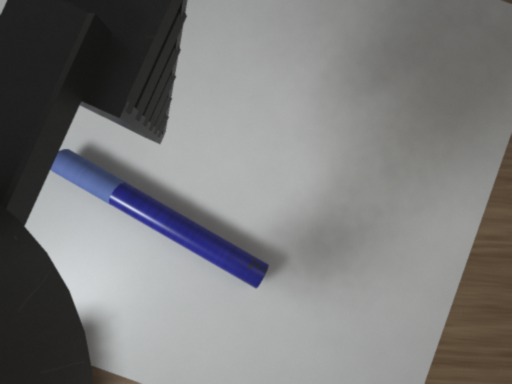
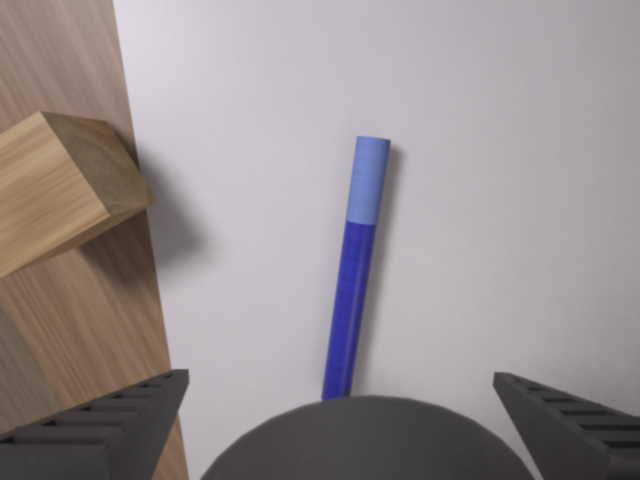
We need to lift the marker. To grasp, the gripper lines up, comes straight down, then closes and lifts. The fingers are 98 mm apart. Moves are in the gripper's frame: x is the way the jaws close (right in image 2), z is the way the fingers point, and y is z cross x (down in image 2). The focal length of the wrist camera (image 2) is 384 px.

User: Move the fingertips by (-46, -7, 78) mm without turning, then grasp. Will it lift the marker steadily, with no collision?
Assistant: No.

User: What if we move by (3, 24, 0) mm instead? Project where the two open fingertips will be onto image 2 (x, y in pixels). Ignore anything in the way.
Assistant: (202, 440) and (494, 442)

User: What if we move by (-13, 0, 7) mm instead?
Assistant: (156, 363) and (444, 366)
